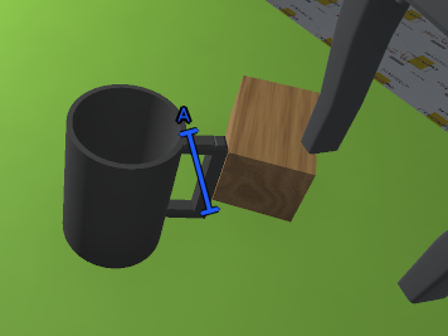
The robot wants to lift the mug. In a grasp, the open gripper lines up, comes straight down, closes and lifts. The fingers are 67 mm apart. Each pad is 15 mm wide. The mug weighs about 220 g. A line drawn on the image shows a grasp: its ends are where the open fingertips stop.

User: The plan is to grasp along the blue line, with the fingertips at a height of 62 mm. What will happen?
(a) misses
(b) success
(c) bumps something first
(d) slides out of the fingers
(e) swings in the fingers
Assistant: b
